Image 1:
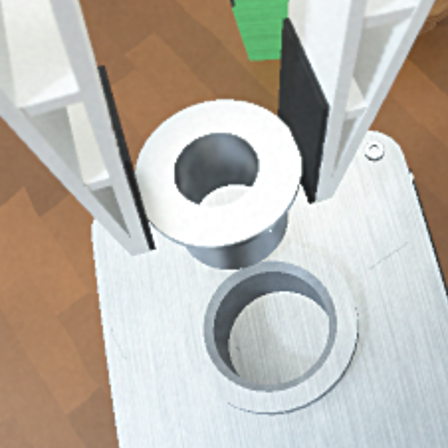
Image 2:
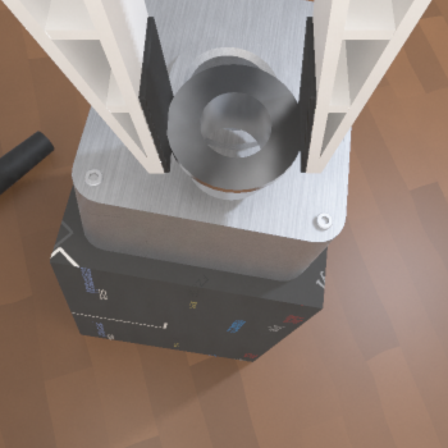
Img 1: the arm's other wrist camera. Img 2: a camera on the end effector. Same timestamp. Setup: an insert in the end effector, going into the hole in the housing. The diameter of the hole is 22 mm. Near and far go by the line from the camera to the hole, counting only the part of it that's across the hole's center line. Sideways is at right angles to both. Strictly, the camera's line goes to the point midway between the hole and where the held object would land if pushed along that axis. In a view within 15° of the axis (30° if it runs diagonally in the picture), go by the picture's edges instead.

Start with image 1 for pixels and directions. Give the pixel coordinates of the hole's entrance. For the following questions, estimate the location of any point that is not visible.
(269, 325)
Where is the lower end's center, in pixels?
(233, 218)
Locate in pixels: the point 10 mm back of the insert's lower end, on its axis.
(224, 193)
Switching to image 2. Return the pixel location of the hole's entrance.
(232, 87)
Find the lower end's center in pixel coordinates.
(230, 156)
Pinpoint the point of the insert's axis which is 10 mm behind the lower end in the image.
(233, 140)
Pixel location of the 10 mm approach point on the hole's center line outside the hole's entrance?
(238, 65)
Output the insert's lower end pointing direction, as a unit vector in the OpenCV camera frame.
[-0.11, 0.40, 0.91]
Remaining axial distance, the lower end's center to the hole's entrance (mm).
3 mm
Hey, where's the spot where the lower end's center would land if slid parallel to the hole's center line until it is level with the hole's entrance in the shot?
(228, 162)
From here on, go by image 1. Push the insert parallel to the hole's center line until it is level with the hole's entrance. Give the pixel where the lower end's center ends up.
(236, 224)
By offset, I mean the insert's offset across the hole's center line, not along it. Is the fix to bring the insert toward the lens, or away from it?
Toward the lens, 21 mm.
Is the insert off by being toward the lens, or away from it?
Away from the lens, 21 mm.
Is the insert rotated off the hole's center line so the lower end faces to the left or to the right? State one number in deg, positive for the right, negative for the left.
-5
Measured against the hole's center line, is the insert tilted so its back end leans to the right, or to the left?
right
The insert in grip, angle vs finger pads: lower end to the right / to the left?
right
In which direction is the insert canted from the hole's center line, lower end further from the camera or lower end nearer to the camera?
nearer
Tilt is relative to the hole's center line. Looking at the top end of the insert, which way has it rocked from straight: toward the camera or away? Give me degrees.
Away from the camera, 3°
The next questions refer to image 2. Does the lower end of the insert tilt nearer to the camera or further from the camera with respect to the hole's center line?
further
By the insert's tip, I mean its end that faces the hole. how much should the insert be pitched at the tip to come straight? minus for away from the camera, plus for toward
+5°
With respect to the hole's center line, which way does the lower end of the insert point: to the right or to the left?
right
